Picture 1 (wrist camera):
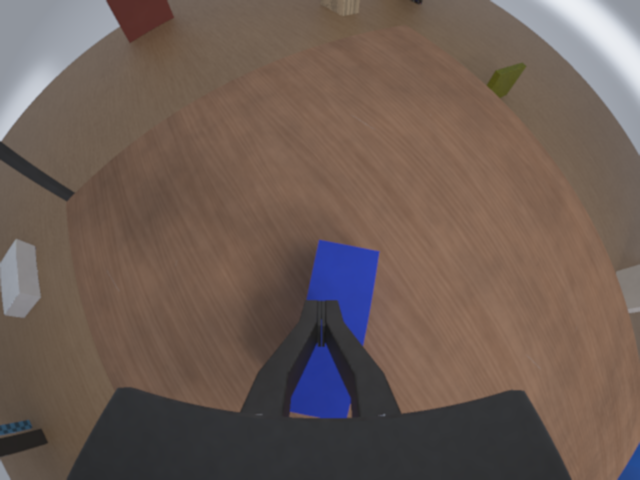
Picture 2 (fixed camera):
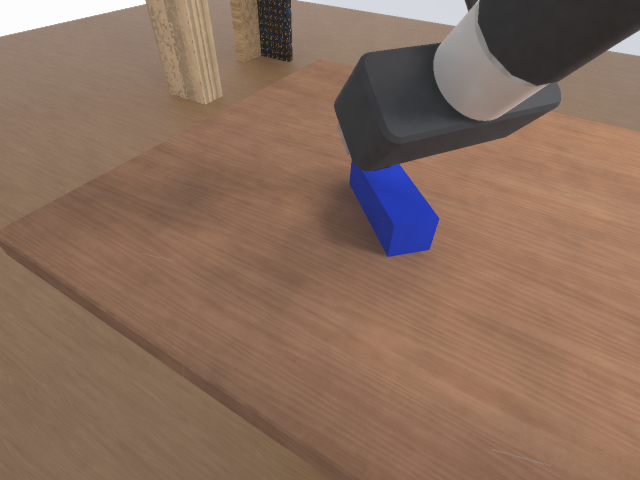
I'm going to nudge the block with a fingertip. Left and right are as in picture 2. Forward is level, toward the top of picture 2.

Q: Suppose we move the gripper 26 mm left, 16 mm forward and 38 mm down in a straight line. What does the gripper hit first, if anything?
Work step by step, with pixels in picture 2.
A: Path of the gripper's tip: (379, 161) to (346, 184)
Height above the table: 54 mm to 16 mm
After 16 mm, a finger hits the block at (377, 175).
Answer: The block
